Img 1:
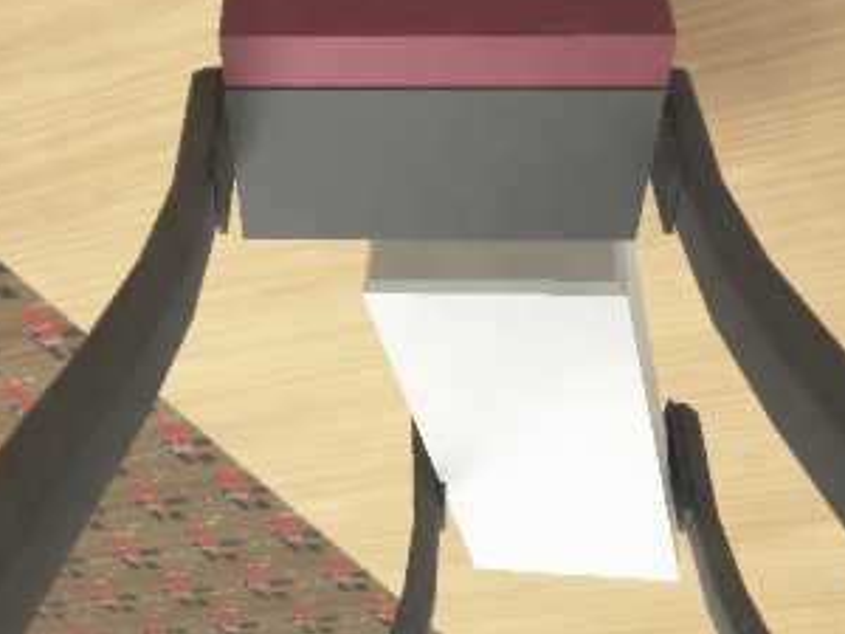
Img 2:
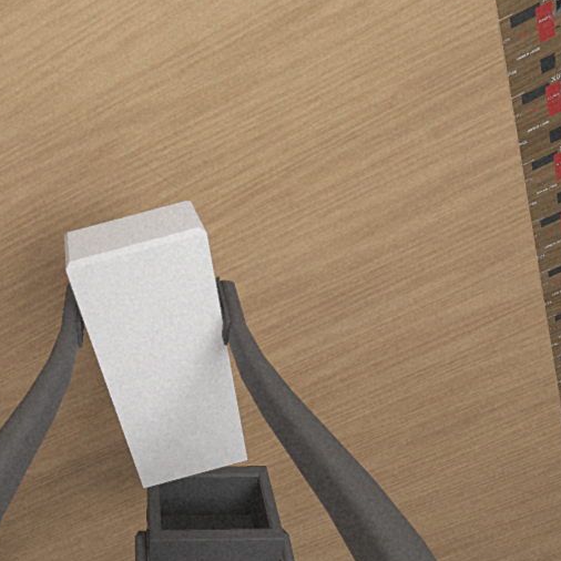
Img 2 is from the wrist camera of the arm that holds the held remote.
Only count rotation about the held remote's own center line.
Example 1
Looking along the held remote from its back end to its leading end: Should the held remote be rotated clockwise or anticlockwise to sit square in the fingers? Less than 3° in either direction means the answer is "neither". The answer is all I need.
Clockwise

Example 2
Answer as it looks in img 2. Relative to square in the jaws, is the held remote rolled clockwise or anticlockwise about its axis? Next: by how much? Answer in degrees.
Anticlockwise, 7.4°

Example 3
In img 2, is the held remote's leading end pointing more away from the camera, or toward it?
Away

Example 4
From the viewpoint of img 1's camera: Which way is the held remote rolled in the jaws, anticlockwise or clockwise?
Clockwise

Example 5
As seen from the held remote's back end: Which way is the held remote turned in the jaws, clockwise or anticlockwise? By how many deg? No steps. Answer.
Anticlockwise, 7.4°
